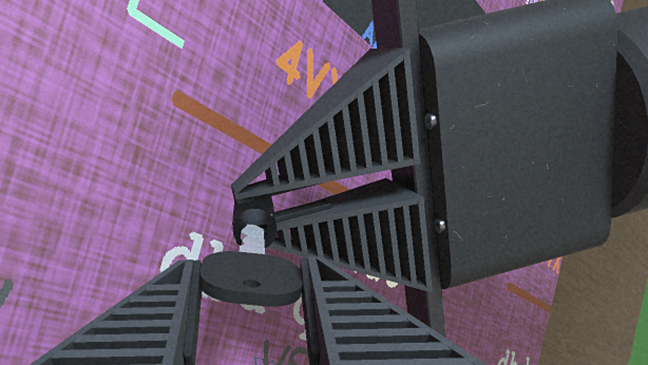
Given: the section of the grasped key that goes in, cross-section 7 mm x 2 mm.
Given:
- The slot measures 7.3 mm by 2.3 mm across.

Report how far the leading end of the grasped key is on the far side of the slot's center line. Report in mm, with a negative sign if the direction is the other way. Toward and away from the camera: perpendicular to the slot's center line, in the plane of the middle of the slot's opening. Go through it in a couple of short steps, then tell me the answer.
Tip at (250, 227), slot at (254, 229)
Gap along the axis ≈ 0.5 mm
Pushed straight in, it lands at (250, 227)
Its miss has a component of 2.6 px toward the camera
Scale that way ≈ 3.25 px/mm
Offset = 2.6 / 3.25 = 0.8 mm
=> -0.8
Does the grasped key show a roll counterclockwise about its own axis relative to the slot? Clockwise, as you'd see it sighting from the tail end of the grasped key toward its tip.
No
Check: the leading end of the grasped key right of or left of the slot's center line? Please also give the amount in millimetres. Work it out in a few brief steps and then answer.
Tip at (250, 227), slot at (254, 229)
Gap along the axis ≈ 0.5 mm
Pushed straight in, it lands at (250, 227)
Its miss has a component of 4.0 px left
Scale that way ≈ 3.43 px/mm
Offset = 4.0 / 3.43 = 1.2 mm
=> 1.2 mm left
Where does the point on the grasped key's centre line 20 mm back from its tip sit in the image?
(250, 252)
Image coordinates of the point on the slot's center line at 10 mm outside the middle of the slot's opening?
(255, 241)
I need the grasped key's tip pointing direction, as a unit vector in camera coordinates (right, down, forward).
[-0.01, -0.38, 0.92]
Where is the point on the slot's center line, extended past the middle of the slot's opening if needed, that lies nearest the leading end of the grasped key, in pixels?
(254, 230)
